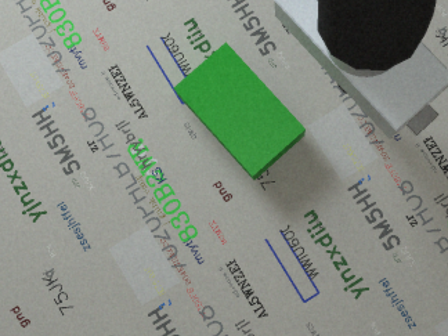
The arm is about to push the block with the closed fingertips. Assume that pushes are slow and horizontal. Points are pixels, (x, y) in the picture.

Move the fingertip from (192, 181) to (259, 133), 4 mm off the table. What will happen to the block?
It slides, and turns counterclockwise by about 20° (seen from above).
